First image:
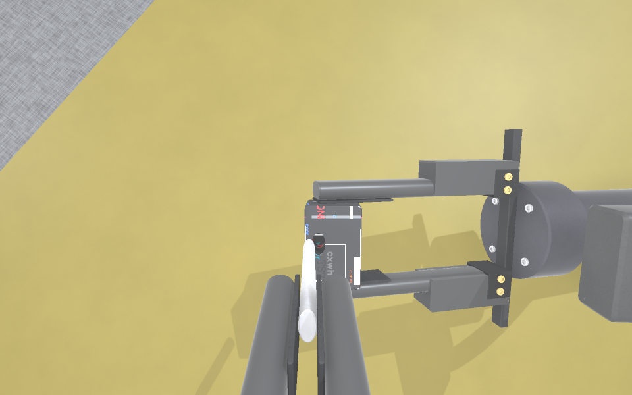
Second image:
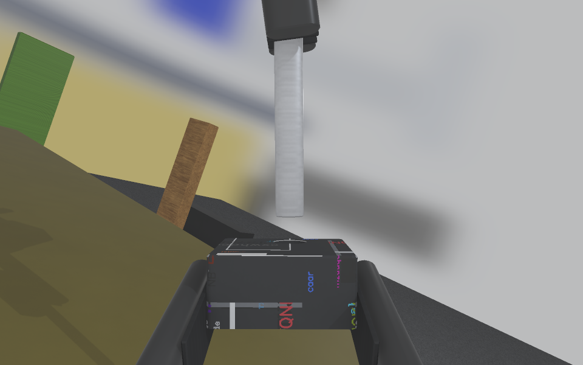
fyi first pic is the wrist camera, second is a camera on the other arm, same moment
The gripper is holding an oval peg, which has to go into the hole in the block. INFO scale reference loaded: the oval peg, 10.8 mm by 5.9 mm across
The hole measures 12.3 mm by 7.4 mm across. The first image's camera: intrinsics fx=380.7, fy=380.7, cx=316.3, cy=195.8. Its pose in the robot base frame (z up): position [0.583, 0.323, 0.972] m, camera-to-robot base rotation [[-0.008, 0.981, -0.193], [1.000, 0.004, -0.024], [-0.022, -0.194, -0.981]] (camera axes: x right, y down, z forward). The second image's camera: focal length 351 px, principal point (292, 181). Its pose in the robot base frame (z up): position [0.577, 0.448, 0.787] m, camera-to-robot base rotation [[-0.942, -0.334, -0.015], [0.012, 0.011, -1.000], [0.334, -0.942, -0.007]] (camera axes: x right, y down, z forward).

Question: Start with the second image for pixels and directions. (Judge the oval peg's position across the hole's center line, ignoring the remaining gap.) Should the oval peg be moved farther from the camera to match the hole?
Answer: No
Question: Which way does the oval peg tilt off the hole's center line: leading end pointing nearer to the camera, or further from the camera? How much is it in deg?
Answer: 2 degrees further
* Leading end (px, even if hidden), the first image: (309, 248)
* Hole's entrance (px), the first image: (318, 244)
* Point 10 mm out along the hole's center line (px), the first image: (318, 249)
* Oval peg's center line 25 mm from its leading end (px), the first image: (308, 264)
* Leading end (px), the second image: (289, 216)
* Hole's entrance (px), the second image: (290, 241)
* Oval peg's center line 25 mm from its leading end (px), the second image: (289, 150)
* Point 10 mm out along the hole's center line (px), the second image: (290, 214)
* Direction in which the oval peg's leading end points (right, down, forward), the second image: [0.01, 1.00, 0.05]
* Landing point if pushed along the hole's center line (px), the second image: (289, 239)
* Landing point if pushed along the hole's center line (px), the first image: (309, 244)
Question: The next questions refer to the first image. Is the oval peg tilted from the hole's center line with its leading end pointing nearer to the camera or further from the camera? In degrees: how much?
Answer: 1 degree nearer
